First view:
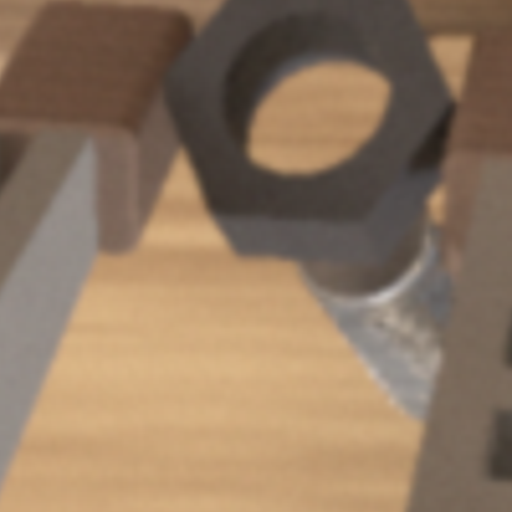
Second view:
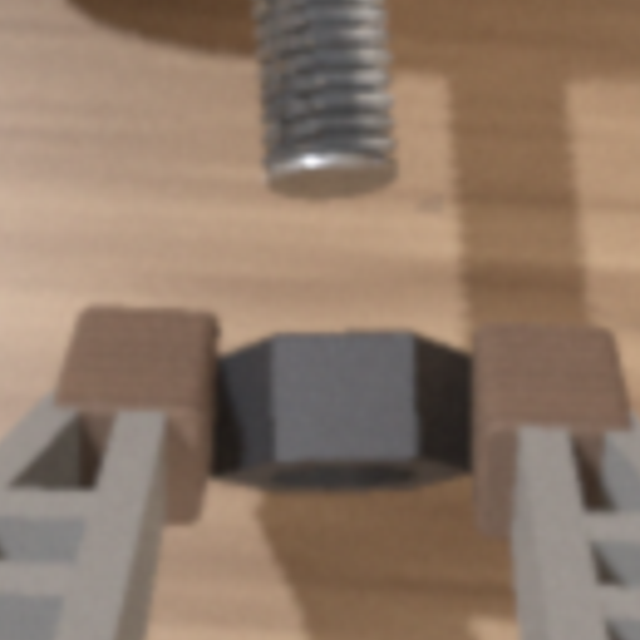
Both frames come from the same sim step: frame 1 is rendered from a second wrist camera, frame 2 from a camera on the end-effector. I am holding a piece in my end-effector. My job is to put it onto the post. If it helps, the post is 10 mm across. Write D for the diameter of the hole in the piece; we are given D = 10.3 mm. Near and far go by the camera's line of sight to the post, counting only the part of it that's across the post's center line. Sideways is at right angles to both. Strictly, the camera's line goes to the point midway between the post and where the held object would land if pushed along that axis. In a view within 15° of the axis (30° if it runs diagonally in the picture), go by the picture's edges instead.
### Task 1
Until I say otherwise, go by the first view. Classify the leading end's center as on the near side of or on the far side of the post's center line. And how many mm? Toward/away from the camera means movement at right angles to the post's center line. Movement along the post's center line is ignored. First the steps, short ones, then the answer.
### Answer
The first view: leading end at (328, 138), post at (360, 233)
The second view: leading end at (342, 354), post at (331, 183)
Let g be the gap along the axis, d the offset away from the first view's camera, and s the offset to the right in the first view
s ≈ 1.4 mm
In the first view it looks 6.1 mm out along the axis: 0.37 g + 0.93 d - 0.01 s = 6.1
In the second view it looks 11.9 mm out along the axis: 0.97 g + 0.21 d + 0.16 s = 11.9
Solving: g = 11.6 mm, d = 2.0 mm
Answer: far side, 2.0 mm
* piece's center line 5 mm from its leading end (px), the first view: (315, 110)
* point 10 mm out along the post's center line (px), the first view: (329, 183)
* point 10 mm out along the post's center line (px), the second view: (340, 323)
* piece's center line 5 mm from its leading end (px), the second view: (343, 425)
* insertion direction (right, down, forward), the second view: [-0.07, -0.95, 0.31]
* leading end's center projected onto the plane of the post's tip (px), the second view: (331, 191)
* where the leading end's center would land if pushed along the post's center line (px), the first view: (365, 199)
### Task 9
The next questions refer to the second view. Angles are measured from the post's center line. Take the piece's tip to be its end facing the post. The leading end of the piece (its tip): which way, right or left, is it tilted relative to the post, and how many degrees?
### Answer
Right, 2°
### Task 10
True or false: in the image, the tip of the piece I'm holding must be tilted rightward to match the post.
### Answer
False
